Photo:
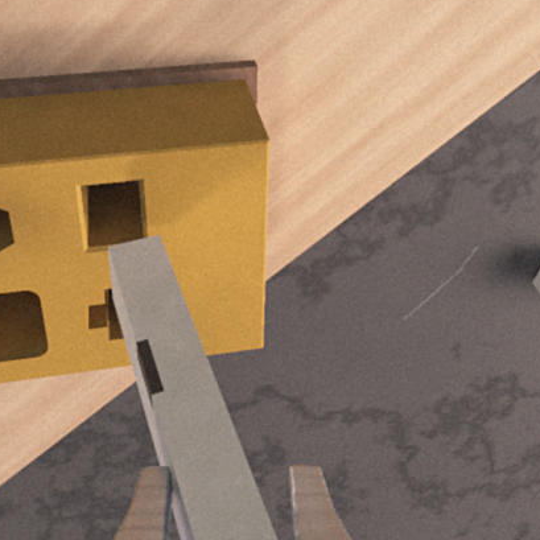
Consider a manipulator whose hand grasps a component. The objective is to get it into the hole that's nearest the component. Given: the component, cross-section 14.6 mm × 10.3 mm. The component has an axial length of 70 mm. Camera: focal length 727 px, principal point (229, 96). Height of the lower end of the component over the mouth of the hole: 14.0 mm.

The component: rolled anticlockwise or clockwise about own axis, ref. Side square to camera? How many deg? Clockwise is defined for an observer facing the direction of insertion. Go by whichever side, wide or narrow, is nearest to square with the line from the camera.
10 deg clockwise
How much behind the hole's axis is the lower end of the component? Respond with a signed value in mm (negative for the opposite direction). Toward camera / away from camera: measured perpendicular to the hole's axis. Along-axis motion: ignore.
2
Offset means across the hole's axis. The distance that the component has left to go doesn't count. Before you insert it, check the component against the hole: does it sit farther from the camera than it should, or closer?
Farther
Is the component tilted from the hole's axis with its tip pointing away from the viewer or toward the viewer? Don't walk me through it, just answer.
Toward
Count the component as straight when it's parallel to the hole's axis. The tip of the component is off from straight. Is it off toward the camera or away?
toward
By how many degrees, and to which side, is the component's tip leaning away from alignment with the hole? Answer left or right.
10 degrees, left
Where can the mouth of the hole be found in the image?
(113, 216)
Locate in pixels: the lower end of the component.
(136, 267)
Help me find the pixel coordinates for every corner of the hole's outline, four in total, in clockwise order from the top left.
(80, 188), (139, 182), (144, 243), (87, 250)
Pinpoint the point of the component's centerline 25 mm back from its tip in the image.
(169, 369)
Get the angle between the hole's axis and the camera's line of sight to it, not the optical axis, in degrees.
38
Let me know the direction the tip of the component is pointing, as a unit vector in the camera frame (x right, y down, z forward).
[-0.33, -0.52, 0.79]
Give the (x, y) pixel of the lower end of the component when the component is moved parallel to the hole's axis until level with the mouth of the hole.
(132, 223)
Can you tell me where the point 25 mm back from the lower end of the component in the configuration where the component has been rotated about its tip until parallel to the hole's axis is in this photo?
(144, 367)
